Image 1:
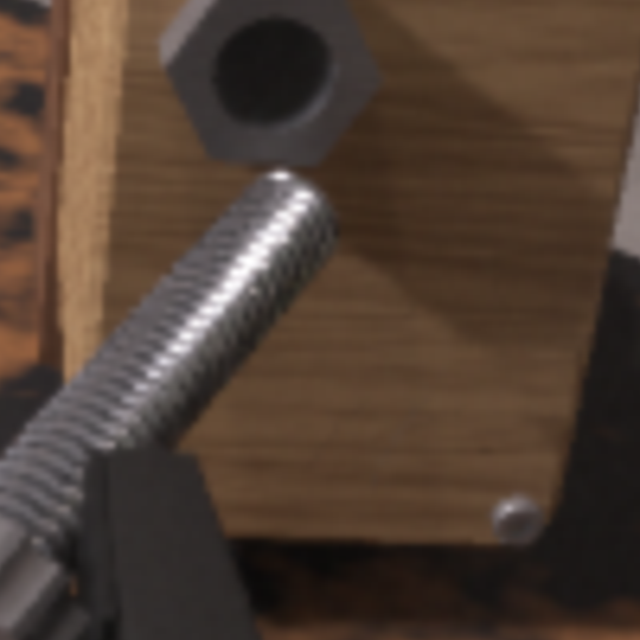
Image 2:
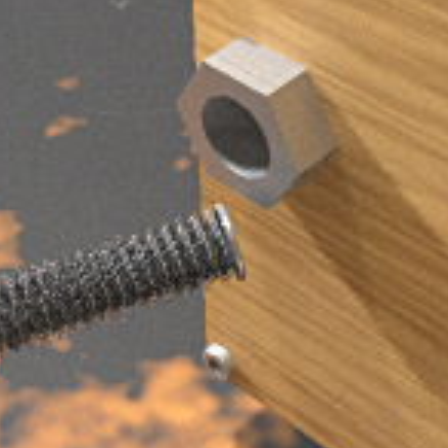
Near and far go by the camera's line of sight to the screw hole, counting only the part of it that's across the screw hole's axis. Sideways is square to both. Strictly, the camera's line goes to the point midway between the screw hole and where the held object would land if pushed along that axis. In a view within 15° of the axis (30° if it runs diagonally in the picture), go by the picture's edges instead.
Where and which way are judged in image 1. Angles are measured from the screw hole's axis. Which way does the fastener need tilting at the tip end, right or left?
Left
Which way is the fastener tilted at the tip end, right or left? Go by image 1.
Right
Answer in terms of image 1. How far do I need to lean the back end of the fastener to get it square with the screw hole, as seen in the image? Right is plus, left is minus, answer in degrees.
33°
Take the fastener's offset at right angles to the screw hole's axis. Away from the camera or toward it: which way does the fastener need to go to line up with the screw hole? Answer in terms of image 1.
toward
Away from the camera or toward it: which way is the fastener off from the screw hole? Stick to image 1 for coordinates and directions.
away
